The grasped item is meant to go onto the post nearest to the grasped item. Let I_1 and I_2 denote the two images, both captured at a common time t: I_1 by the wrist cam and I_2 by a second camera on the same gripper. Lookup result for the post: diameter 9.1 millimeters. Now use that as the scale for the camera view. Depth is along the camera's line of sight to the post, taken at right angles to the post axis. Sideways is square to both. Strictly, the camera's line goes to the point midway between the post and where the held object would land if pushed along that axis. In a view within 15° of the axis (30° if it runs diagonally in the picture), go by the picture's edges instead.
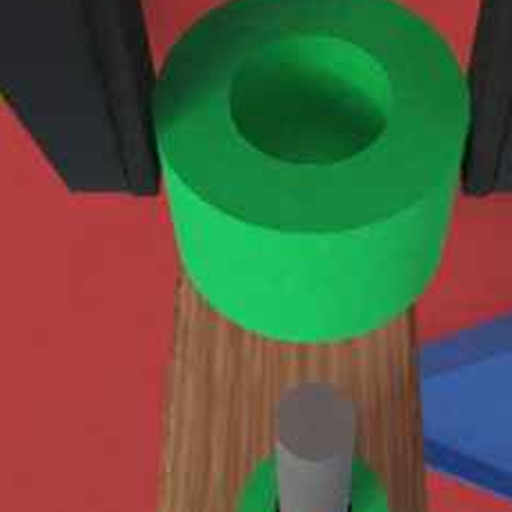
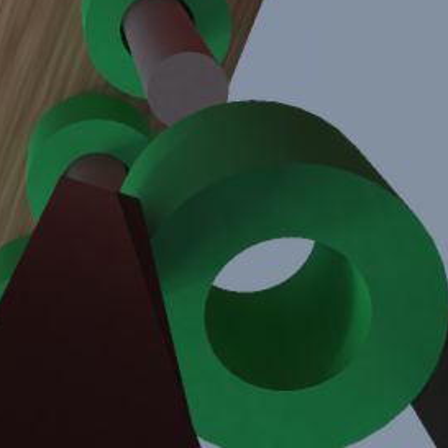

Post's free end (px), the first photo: (314, 420)
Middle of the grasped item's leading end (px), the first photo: (311, 221)
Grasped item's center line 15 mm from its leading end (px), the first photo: (311, 100)
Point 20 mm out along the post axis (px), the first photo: (316, 341)
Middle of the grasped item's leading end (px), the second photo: (247, 227)
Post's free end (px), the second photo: (188, 91)
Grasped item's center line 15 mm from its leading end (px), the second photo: (286, 313)
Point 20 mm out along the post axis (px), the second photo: (213, 144)
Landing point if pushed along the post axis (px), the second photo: (183, 90)
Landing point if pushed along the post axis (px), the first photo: (310, 421)
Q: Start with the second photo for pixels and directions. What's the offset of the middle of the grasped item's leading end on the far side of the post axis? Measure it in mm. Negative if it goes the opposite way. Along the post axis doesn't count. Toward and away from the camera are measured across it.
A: -0.3
